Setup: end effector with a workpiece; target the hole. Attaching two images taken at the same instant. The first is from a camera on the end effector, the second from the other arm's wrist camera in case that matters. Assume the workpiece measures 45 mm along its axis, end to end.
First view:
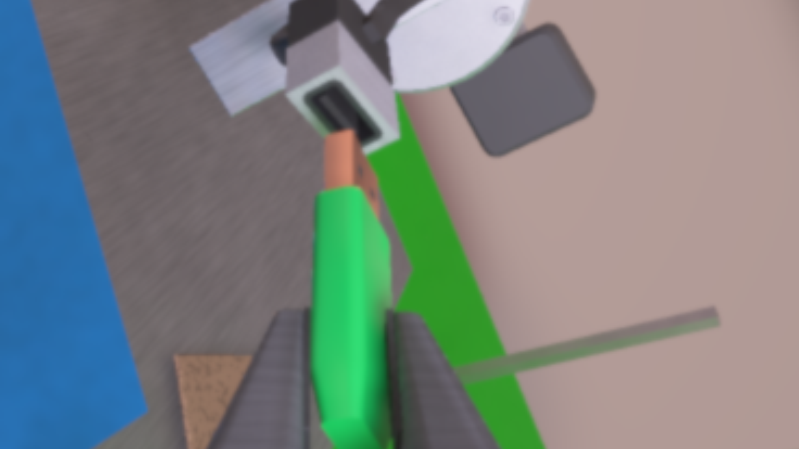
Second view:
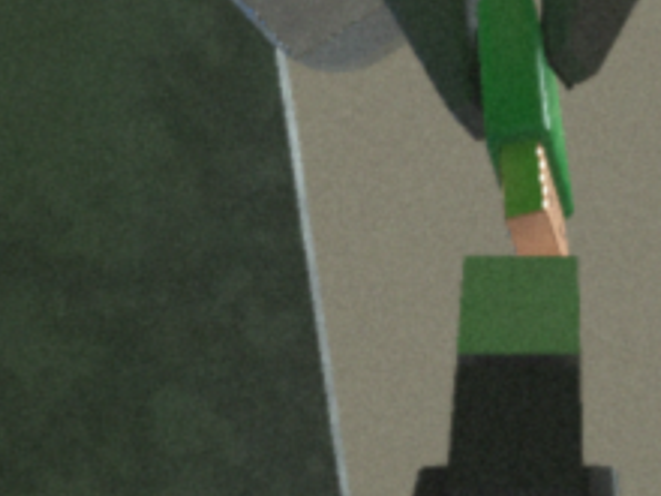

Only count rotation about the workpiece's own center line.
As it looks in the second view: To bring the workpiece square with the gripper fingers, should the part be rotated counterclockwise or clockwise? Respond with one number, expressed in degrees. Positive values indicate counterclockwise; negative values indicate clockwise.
+21
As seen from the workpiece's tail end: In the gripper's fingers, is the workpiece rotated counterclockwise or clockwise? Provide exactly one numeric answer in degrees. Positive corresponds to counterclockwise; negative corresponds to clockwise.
+21
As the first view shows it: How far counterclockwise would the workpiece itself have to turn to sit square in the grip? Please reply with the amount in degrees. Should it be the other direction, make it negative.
-21
